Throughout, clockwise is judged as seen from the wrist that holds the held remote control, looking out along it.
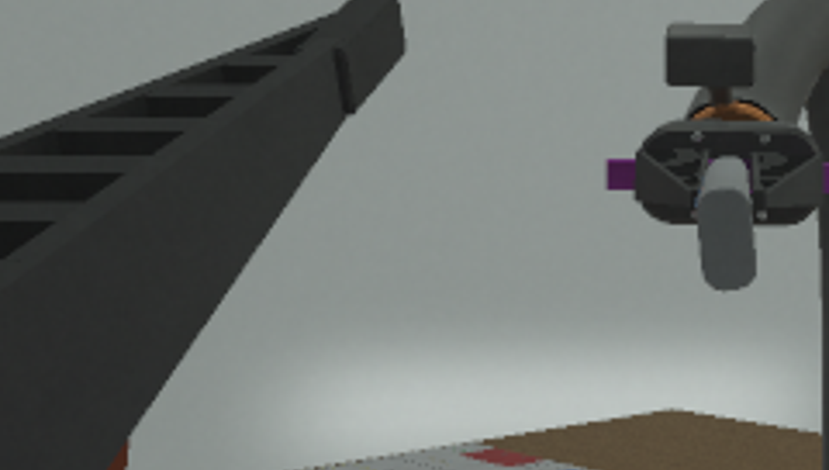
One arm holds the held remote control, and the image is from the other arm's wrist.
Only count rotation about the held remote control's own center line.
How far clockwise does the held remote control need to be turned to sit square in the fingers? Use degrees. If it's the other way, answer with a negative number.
-7
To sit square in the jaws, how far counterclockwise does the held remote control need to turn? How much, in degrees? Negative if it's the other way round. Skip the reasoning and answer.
7
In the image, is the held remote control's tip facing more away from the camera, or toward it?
Toward
